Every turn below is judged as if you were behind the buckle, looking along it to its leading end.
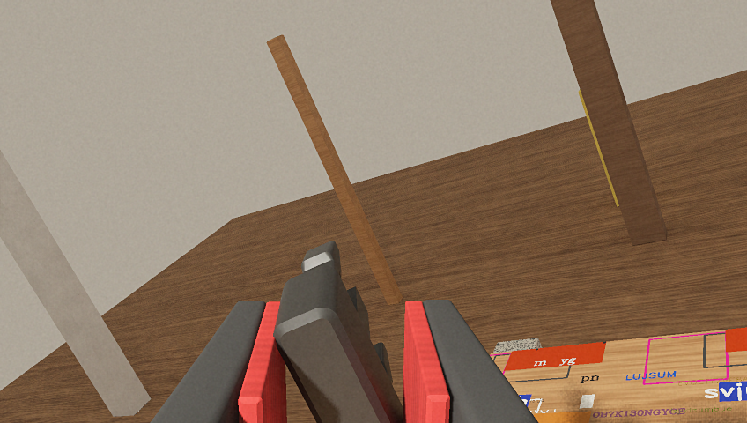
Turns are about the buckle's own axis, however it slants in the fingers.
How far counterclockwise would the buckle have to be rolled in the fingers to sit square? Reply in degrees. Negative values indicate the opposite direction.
-24
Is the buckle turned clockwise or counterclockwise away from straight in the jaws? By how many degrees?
counterclockwise, 24 deg
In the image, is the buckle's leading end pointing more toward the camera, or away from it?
away
